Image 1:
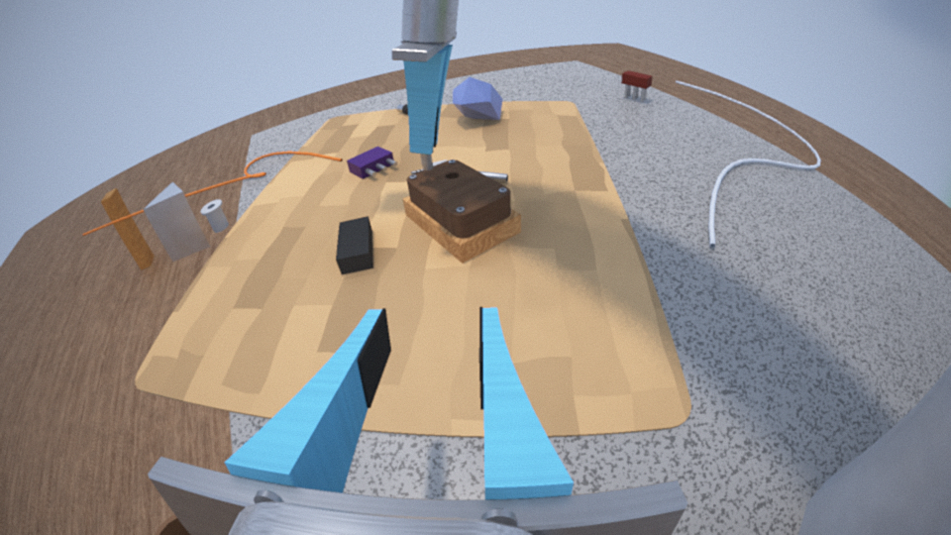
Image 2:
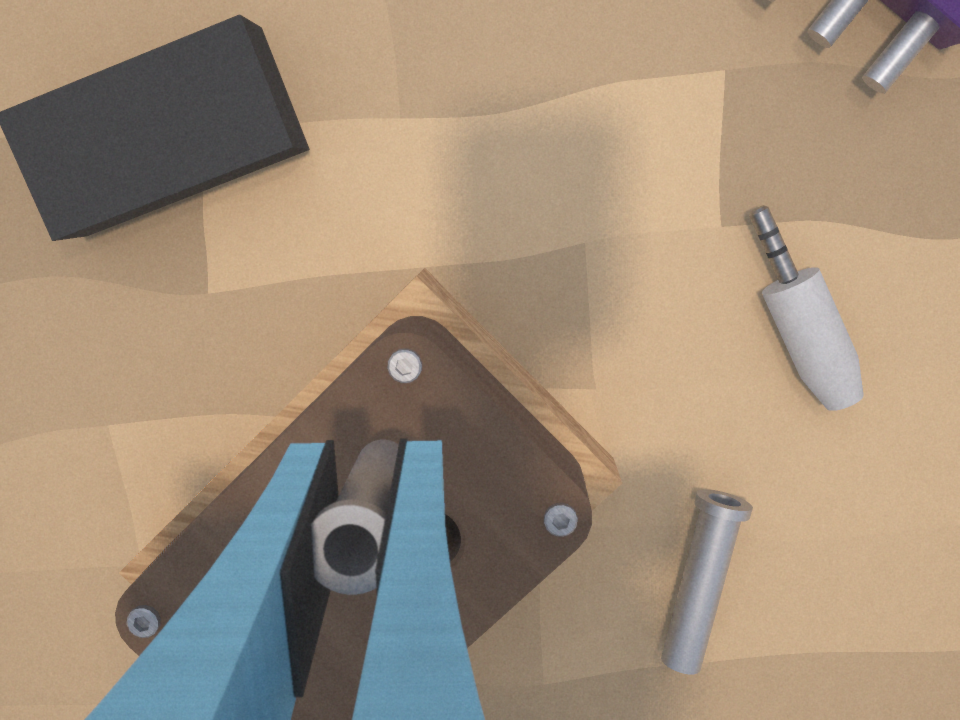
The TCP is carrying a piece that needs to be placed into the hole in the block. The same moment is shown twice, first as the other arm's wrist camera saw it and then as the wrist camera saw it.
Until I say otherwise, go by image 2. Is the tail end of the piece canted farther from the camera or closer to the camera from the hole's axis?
closer
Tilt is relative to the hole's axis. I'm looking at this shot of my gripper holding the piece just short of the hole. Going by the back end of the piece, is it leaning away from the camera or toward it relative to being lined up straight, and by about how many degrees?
Toward the camera, 2°
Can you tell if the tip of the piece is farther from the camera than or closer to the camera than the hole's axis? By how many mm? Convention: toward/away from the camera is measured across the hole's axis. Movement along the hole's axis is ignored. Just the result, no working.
closer, 13 mm
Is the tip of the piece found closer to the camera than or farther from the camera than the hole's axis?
closer
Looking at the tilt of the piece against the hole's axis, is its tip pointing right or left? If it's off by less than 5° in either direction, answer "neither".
neither
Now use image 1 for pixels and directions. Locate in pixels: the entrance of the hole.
[452, 175]
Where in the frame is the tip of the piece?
[428, 168]
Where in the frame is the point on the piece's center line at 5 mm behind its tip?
[426, 161]
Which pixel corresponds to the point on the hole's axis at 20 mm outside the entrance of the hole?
[449, 149]
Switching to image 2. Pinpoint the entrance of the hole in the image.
[429, 541]
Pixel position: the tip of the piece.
[383, 465]
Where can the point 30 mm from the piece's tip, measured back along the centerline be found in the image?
[354, 539]
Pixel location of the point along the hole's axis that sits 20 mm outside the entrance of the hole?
[417, 597]
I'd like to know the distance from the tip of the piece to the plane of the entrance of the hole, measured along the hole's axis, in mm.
9 mm
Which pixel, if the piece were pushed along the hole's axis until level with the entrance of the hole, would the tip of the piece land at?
[391, 447]
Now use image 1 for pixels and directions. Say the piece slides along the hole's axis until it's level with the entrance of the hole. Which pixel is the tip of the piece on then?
[429, 179]
